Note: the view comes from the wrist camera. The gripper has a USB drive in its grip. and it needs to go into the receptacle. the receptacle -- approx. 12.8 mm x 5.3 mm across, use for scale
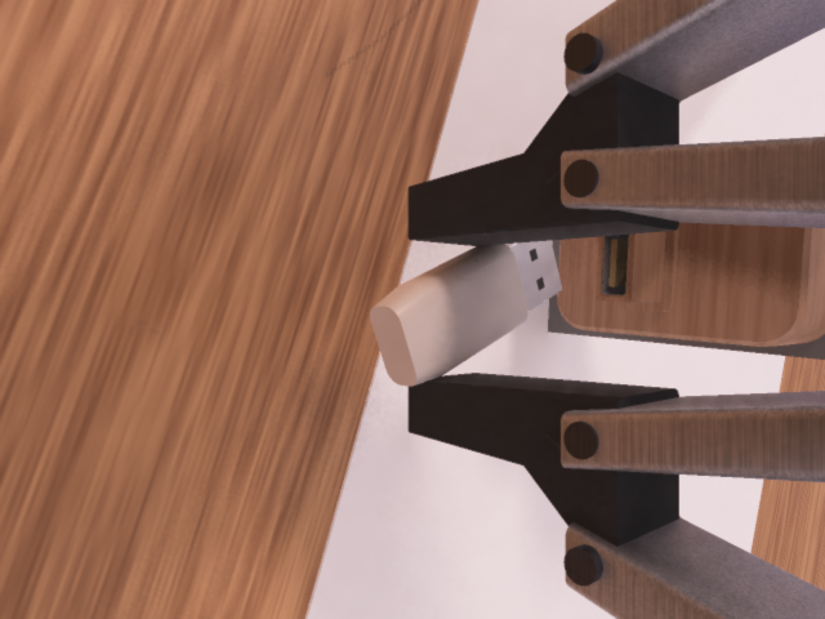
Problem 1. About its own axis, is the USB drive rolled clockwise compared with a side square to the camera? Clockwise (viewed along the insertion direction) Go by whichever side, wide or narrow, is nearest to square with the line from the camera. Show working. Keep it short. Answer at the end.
Across its leading end, its midline runs from (538, 226) to (553, 290)
Square to the camera, that would run from (529, 229) to (562, 287)
So it's rolled about 22° clockwise
Answer: Yes

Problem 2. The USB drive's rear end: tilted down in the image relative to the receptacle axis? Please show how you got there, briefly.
Leading end at (545, 258)
30 mm back along its center line: (432, 323)
If it were straight, that would be at (432, 249)
The difference has a component of 75.2 px down in the image
At about 6.56 px/mm, that's 75.2 / 6.56 = 11.5 mm
Its rear end leans asin(11.5 / 30) = 23° that way, so its leading end points up in the image
Answer: Yes

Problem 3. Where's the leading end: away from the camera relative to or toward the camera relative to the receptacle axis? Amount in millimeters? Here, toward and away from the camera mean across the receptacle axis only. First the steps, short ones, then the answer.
Leading end at (545, 258), receptacle at (615, 262)
Gap along the axis ≈ 22.8 mm
Pushed straight in, it lands at (610, 264)
Its miss has a component of 4.6 px away from the camera
Scale that way ≈ 4.49 px/mm
Offset = 4.6 / 4.49 = 1.0 mm
Answer: Away, 1.0 mm

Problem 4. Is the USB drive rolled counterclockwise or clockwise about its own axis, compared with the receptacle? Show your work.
Across its leading end, its midline runs from (538, 226) to (553, 290)
Matched to the receptacle, that would run from (540, 226) to (551, 290)
So it's rolled about 4° counterclockwise
Answer: Counterclockwise

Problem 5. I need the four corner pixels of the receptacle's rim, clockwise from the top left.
(605, 230), (629, 230), (625, 295), (601, 294)

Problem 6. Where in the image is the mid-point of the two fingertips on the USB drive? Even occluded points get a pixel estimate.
(444, 309)

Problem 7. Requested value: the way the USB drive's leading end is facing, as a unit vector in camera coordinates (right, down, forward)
[0.69, -0.38, 0.62]
